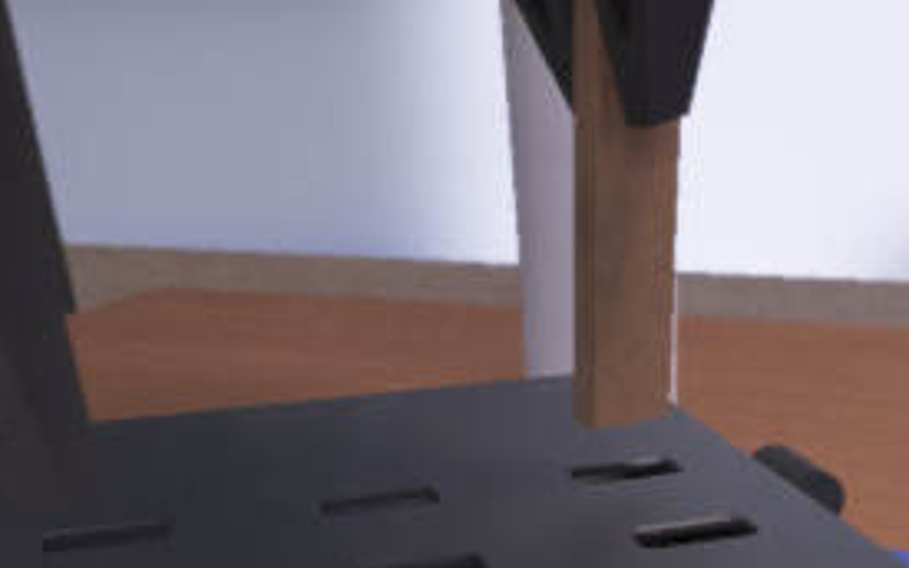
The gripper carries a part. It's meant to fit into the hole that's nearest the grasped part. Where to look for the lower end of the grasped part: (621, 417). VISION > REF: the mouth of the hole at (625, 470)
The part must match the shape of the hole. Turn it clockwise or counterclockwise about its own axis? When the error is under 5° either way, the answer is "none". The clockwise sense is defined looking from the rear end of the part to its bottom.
Clockwise
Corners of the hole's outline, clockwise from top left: (566, 469), (666, 457), (683, 471), (581, 484)
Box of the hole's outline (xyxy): [566, 457, 683, 484]
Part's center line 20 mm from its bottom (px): (624, 278)
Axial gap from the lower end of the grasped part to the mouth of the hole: 8.6 mm
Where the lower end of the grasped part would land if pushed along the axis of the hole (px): (622, 472)
